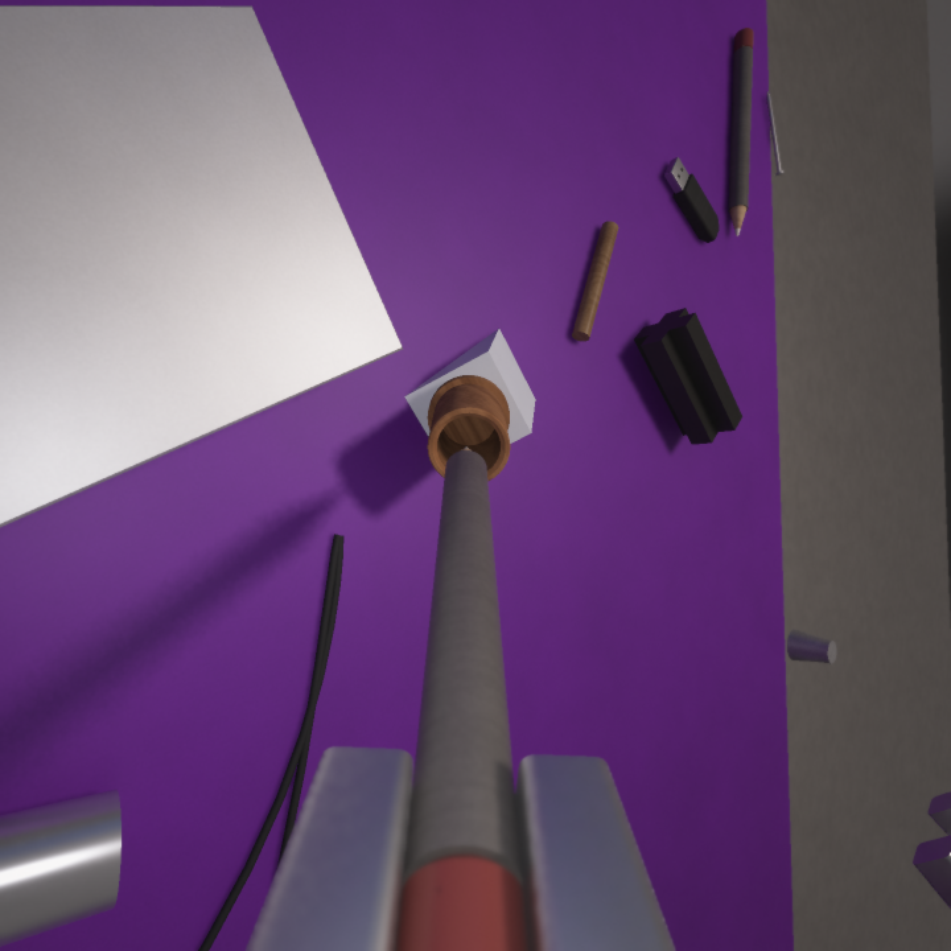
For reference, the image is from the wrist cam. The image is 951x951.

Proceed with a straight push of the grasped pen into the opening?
Yes. It's lined up and straight, so push it straight in.
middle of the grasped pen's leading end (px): (466, 448)
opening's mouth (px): (468, 448)
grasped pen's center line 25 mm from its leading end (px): (465, 483)
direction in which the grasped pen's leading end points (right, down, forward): [-0.01, -0.37, 0.93]
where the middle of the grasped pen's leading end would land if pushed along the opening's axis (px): (466, 444)
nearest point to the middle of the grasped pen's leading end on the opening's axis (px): (468, 453)
